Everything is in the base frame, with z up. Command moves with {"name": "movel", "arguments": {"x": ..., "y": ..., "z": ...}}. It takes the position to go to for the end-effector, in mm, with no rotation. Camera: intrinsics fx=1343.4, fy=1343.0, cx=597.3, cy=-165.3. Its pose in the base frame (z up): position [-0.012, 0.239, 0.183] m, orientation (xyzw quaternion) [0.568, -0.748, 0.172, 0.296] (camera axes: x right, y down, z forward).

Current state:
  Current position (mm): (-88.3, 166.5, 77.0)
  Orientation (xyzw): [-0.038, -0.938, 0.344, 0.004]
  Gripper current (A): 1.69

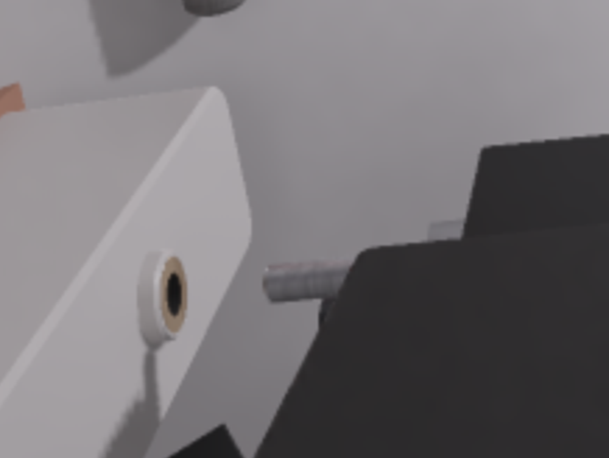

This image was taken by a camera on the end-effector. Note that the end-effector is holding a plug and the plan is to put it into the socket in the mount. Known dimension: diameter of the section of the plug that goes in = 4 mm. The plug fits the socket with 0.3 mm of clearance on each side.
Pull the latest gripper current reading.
1.69 A
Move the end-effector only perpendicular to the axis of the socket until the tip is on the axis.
{"name": "movel", "arguments": {"x": -89.2, "y": 165.3, "z": 75.6}}
